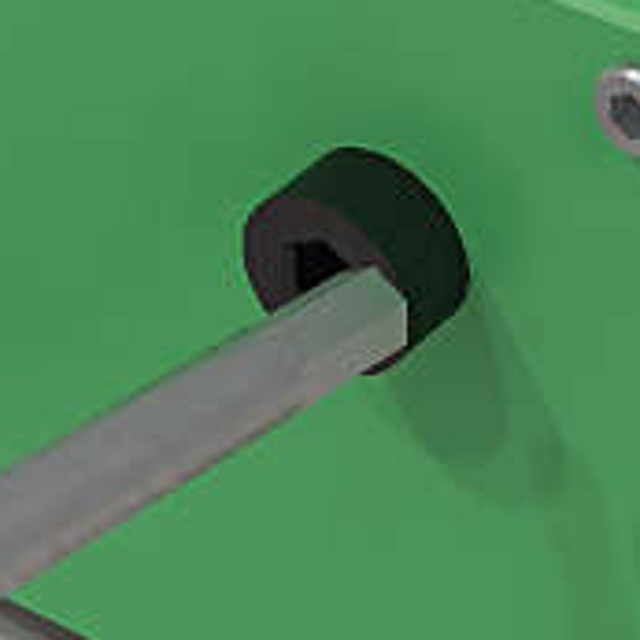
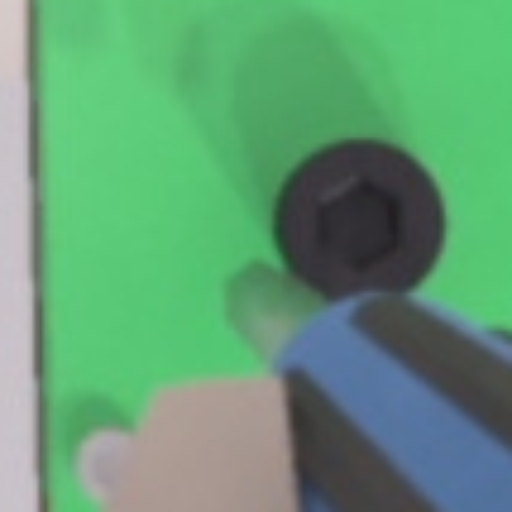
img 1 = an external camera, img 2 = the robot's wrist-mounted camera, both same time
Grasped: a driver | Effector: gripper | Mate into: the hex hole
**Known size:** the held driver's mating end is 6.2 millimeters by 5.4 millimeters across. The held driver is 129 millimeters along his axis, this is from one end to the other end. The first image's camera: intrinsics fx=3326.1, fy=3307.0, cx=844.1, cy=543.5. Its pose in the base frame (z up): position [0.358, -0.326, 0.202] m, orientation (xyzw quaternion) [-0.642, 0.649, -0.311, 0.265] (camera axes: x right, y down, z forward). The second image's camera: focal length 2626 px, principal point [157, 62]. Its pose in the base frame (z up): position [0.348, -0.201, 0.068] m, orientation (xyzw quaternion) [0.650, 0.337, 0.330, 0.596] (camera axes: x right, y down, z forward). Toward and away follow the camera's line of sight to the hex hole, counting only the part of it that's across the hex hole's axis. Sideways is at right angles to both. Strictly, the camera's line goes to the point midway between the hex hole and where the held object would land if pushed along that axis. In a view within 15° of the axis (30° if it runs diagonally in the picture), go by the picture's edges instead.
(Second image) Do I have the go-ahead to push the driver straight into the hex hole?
Not yet. Swing the driver's tail end 5° left and 5° toward the top of the picture, pivoting on its tip. Roll it 2° clockwise, as seen from its tail end. Move the driver 8.5 mm right and 5.9 mm toward the top of the picture. Then push it straight in.
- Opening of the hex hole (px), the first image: [324, 287]
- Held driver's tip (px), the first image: [378, 305]
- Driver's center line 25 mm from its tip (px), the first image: [89, 480]
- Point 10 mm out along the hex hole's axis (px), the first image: [228, 364]
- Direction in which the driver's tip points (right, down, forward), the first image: [0.57, -0.45, 0.68]
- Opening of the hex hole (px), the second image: [361, 223]
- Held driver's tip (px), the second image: [257, 297]
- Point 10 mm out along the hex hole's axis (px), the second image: [369, 222]
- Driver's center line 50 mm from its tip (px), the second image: [347, 383]
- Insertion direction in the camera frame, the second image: [0.01, 0.07, 1.00]
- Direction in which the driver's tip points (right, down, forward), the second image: [-0.07, -0.01, 1.00]
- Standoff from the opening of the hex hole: 5.3 mm
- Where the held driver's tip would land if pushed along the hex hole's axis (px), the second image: [256, 296]
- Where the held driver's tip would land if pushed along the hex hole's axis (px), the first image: [428, 264]
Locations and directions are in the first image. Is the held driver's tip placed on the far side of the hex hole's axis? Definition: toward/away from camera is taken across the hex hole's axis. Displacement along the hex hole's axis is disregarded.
No
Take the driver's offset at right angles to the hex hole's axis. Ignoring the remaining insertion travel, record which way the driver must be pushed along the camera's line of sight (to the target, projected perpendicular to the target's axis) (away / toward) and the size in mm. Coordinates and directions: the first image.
Away, 9.8 mm
